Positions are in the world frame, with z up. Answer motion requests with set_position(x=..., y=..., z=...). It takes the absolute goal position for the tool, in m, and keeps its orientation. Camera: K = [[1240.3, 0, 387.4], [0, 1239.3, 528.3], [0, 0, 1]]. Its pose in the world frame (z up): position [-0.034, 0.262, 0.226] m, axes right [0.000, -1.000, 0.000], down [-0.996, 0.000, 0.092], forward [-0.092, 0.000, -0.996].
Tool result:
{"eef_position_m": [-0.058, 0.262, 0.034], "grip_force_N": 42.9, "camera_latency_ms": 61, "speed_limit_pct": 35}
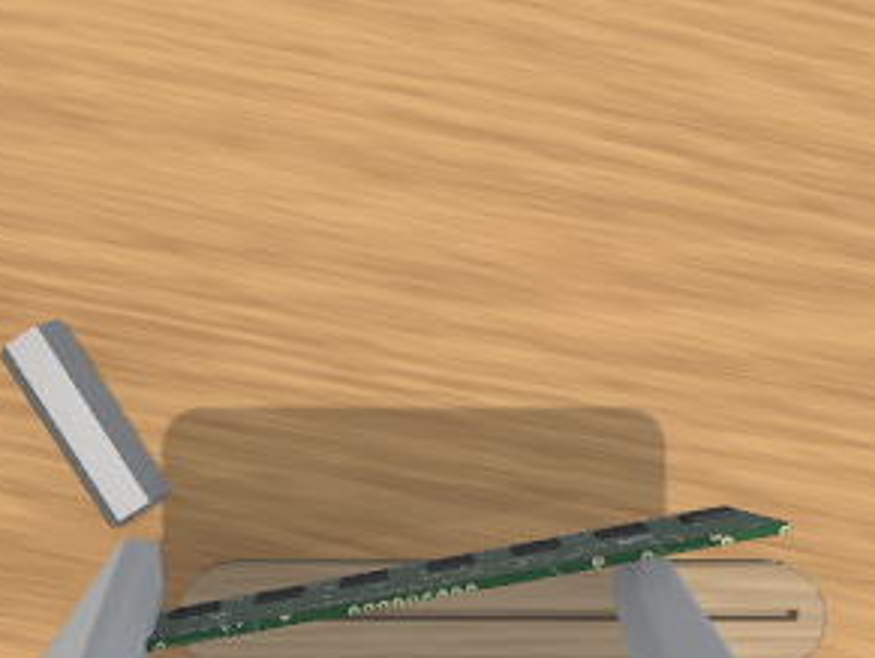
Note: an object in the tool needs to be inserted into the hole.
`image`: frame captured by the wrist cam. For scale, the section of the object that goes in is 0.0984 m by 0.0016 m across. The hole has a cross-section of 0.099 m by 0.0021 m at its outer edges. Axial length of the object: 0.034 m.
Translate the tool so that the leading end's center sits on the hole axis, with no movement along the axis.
set_position(x=-0.068, y=0.248, z=0.034)
